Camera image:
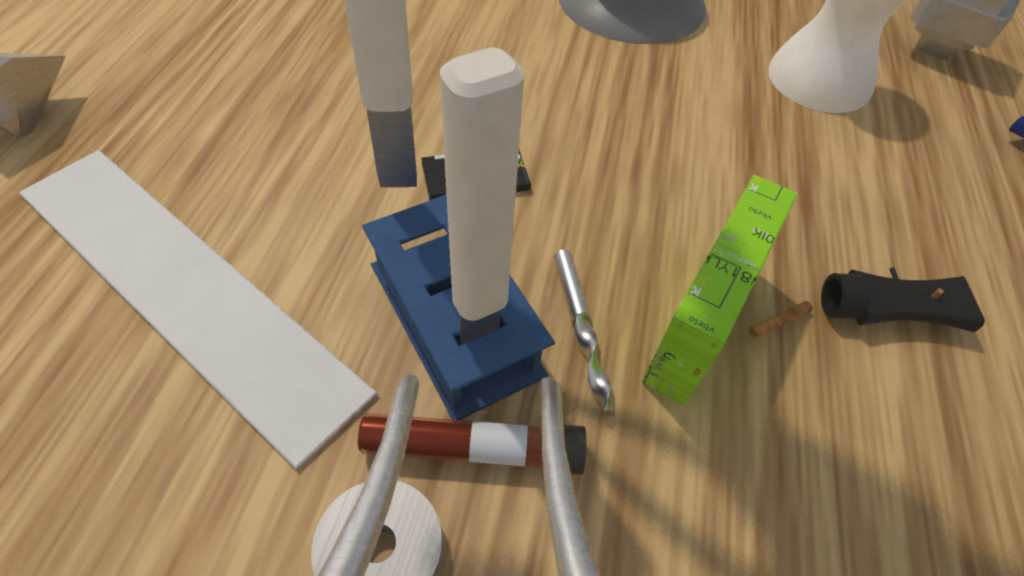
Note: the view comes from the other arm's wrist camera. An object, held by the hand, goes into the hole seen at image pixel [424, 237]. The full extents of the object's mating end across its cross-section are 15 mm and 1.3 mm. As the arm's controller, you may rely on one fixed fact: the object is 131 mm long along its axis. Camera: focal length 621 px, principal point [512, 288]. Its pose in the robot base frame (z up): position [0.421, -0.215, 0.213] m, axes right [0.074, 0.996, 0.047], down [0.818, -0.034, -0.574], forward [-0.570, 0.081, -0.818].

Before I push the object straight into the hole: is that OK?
No. Turn the object 24° counterclockwise, as seen from its top. Shift the object 7.4 mm right and 21.5 mm to the near side. Then push it straight in.
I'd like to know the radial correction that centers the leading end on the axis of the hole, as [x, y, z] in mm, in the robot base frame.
[20.5, 9.8, 0.0]
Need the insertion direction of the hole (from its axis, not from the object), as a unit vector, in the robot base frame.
[0.00, 0.00, -1.00]
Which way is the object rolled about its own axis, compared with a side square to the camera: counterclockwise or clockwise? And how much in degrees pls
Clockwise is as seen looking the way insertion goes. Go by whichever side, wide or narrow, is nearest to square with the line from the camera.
6° clockwise
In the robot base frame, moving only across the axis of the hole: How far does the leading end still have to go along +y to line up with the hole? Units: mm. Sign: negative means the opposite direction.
9.8
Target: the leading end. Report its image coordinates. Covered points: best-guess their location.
[398, 186]
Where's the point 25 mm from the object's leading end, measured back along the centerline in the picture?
[392, 139]
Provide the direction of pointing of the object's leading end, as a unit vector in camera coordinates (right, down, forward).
[-0.07, 0.55, 0.83]
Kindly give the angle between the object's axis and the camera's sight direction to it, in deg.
43
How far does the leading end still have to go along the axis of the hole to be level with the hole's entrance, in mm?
6.8 mm
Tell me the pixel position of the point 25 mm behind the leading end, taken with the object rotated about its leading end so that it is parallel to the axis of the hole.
[391, 137]
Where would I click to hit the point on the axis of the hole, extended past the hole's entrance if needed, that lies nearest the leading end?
[423, 225]
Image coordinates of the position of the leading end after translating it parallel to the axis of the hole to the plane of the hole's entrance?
[400, 198]
